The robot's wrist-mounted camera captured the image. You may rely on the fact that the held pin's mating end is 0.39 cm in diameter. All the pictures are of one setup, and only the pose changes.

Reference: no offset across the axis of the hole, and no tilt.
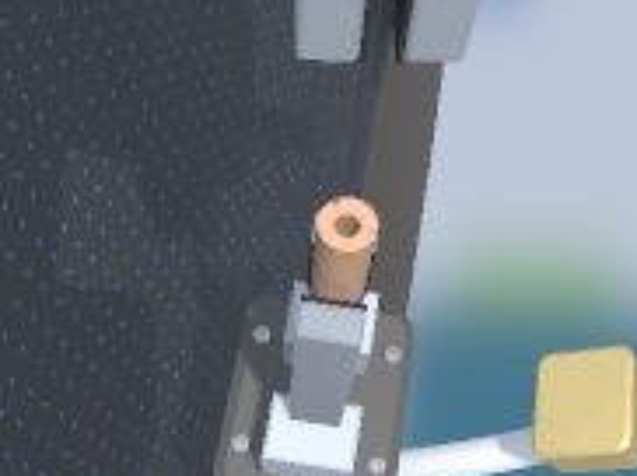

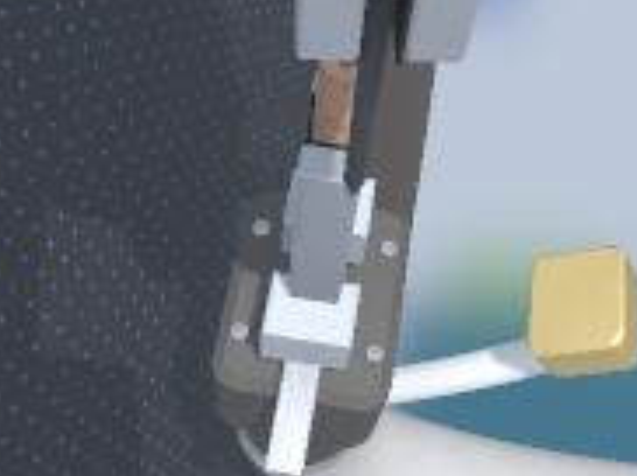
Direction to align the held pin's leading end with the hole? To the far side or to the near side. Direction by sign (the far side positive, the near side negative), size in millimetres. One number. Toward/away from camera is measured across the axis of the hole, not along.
+30.8
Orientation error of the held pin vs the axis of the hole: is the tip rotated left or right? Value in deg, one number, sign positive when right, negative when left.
+1
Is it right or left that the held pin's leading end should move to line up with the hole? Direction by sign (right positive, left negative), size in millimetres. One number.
-4.4
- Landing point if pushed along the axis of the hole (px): (351, 199)
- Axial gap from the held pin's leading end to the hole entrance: 1.5 mm

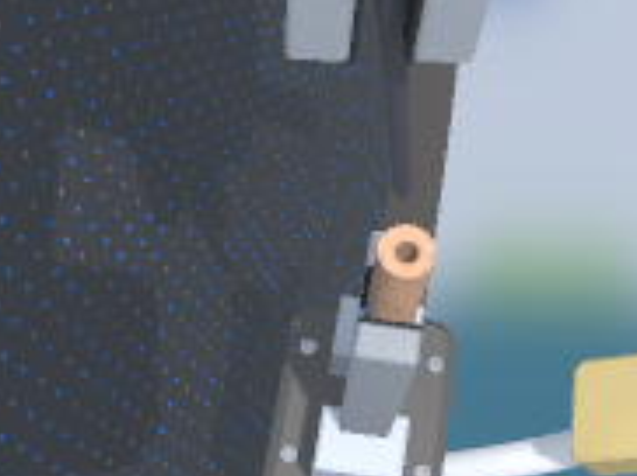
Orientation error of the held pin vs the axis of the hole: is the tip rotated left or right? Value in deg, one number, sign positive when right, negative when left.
+8
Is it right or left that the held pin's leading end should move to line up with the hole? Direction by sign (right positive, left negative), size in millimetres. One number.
+2.8
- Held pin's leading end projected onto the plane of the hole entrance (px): (392, 248)
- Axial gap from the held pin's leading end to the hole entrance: 19.2 mm
